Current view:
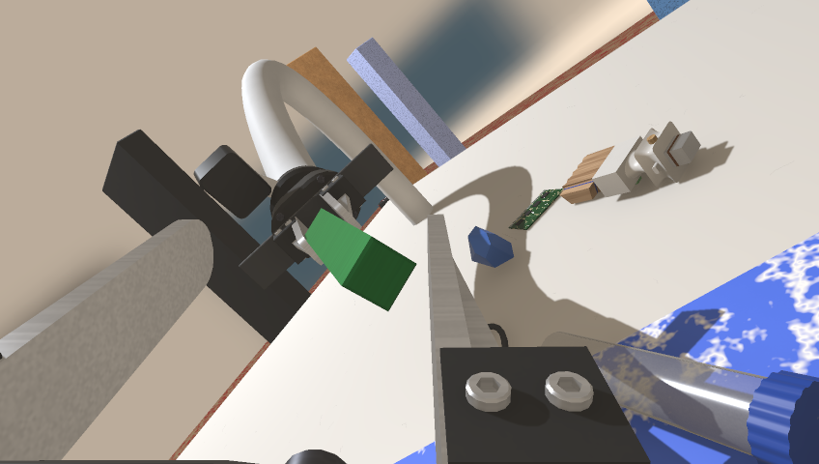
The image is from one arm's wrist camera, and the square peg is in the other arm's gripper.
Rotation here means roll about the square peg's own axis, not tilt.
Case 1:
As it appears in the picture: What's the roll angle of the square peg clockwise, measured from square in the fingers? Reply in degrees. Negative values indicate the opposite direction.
-15
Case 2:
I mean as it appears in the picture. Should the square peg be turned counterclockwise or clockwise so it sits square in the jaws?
clockwise
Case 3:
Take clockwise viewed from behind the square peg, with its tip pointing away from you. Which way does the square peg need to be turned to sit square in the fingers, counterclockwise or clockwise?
counterclockwise
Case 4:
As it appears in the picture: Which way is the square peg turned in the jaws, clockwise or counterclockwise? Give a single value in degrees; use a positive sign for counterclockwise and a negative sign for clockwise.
15
